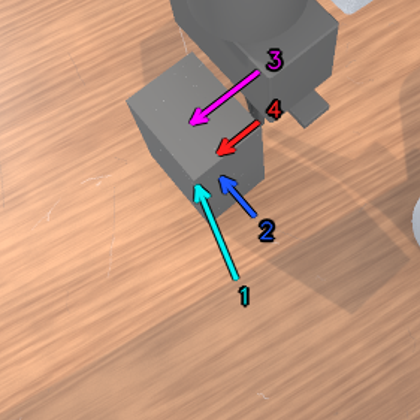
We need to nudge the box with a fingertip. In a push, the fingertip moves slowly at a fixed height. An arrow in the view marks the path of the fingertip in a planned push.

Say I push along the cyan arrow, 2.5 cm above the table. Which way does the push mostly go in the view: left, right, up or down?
up

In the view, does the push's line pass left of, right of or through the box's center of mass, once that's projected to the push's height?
Left of it

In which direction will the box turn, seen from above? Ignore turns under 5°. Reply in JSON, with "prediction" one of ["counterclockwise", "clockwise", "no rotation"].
{"prediction": "clockwise"}
